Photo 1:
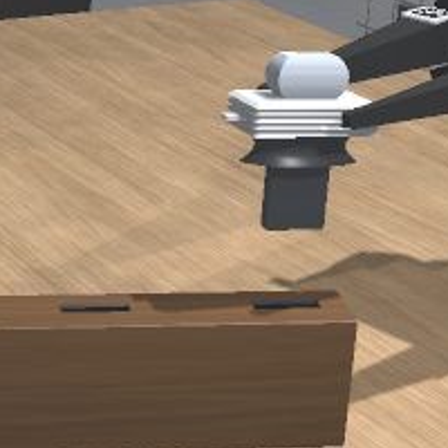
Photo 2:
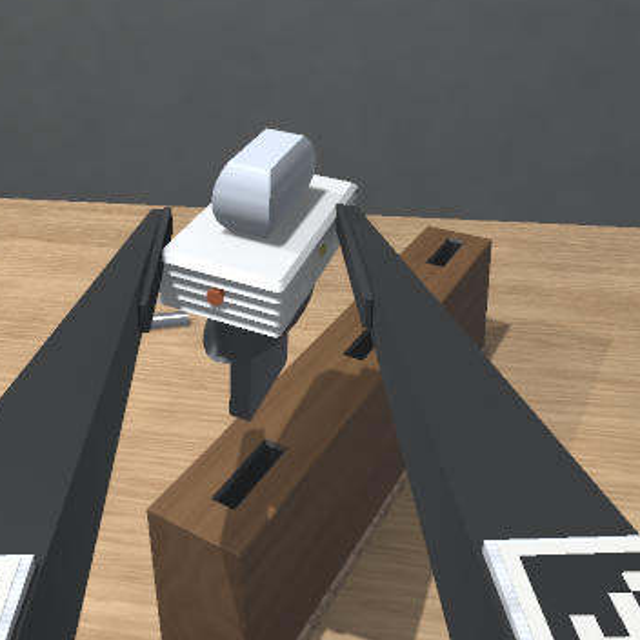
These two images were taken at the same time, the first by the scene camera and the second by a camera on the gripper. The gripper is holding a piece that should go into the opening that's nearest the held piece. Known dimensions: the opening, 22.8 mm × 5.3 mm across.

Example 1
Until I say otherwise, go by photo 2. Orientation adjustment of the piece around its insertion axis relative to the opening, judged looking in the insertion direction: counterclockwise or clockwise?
clockwise
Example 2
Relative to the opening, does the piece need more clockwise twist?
Yes.
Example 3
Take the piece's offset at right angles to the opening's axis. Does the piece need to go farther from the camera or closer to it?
Farther from the camera, by 3 mm.
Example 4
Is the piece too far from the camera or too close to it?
Too close to the camera, by 3 mm.
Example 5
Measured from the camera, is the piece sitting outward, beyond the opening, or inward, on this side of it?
Inward
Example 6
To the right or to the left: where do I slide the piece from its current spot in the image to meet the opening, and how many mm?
To the left, 3 mm
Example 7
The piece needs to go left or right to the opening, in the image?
Left
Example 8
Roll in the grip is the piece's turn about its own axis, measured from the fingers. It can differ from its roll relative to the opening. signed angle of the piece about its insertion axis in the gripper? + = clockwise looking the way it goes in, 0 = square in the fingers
+24°
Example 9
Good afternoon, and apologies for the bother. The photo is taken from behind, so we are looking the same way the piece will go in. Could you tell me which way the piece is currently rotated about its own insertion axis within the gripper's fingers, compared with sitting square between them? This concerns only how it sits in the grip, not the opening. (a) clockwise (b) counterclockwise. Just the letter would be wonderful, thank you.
a
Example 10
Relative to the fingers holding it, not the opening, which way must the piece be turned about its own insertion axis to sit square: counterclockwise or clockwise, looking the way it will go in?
Counterclockwise
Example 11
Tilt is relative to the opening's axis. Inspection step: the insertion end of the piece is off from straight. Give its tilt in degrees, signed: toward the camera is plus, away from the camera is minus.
-5°
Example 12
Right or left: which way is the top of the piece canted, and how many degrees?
Right, 4 degrees
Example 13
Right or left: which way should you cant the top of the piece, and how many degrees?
Left, 4 degrees
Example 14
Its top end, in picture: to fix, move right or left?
left
